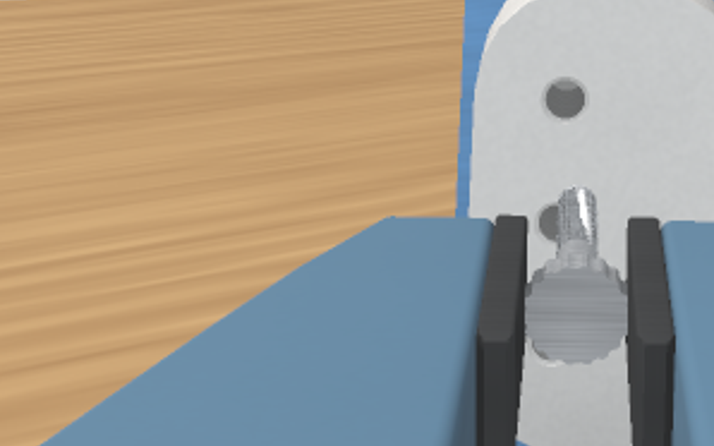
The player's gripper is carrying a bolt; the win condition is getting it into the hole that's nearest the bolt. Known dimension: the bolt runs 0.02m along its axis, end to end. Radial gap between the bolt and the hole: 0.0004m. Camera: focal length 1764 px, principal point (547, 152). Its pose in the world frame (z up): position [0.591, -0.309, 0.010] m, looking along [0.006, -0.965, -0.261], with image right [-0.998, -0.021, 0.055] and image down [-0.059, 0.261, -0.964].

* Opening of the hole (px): (565, 100)
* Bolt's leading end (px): (577, 202)
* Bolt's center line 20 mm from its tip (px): (576, 316)
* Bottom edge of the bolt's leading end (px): (577, 220)
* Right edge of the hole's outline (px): (585, 100)
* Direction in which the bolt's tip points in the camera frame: [0.02, -0.35, 0.94]
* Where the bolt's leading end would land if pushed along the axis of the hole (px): (579, 95)
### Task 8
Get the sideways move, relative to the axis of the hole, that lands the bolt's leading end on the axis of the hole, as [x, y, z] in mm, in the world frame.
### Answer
[1.3, 0.0, -0.6]
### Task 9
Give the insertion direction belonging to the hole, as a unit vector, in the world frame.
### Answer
[0.00, -1.00, 0.00]
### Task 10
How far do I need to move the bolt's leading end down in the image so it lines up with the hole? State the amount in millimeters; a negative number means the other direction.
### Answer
1
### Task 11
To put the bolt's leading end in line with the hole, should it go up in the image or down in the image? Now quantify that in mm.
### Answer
Down, 1 mm
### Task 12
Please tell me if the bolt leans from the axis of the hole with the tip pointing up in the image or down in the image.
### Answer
Up
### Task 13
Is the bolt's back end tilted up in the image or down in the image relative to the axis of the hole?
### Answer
Down
